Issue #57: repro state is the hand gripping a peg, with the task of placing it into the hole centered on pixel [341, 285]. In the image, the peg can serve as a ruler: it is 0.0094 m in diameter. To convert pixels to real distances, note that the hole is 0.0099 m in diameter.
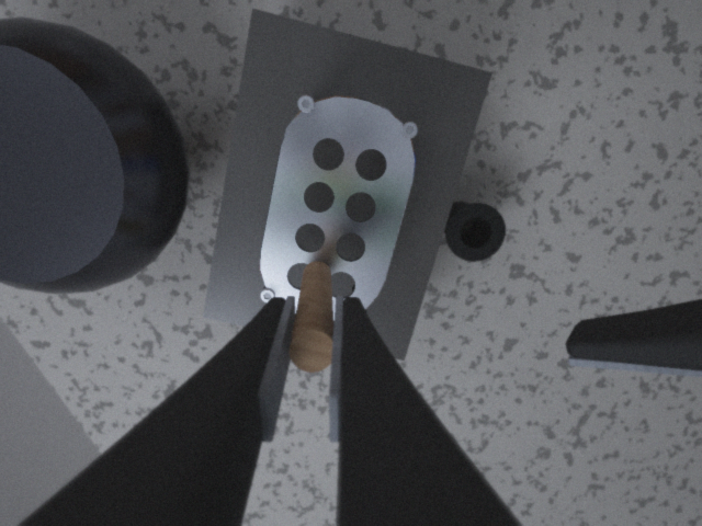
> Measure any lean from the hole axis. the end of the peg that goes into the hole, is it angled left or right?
left

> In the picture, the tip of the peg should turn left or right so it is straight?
right

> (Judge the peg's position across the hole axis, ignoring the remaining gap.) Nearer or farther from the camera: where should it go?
farther

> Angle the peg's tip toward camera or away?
toward

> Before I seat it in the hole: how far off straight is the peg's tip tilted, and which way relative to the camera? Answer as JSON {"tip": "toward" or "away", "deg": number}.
{"tip": "away", "deg": 3}

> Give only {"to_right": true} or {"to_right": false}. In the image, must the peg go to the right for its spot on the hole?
{"to_right": true}
